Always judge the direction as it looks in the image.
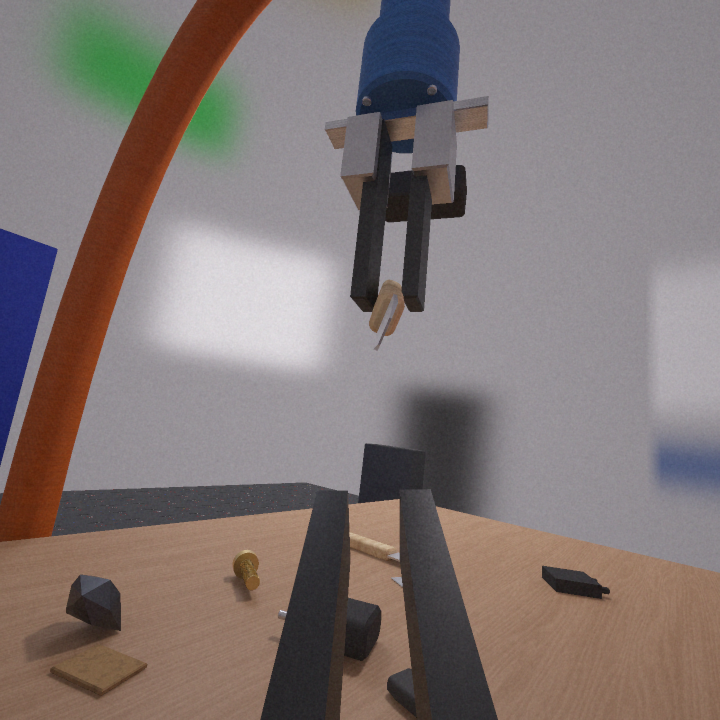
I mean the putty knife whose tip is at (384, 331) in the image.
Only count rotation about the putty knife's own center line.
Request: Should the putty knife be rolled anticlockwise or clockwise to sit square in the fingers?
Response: Anticlockwise

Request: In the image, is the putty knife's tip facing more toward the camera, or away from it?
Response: Toward

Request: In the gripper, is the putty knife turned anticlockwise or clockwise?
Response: Clockwise
